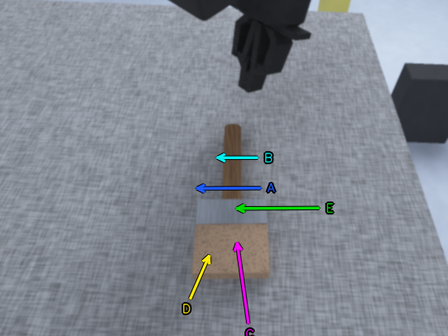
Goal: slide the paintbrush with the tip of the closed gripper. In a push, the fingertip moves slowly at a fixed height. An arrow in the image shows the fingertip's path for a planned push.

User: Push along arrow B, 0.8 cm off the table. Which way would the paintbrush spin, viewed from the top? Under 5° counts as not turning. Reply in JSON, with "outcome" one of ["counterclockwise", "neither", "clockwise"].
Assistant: {"outcome": "counterclockwise"}

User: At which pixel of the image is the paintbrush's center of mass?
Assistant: (231, 208)

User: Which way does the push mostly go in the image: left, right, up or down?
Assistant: left
